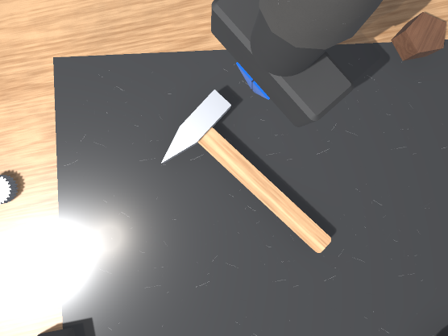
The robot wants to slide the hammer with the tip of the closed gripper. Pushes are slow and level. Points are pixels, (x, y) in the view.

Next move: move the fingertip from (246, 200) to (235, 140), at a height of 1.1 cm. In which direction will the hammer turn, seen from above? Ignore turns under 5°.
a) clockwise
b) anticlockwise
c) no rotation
b
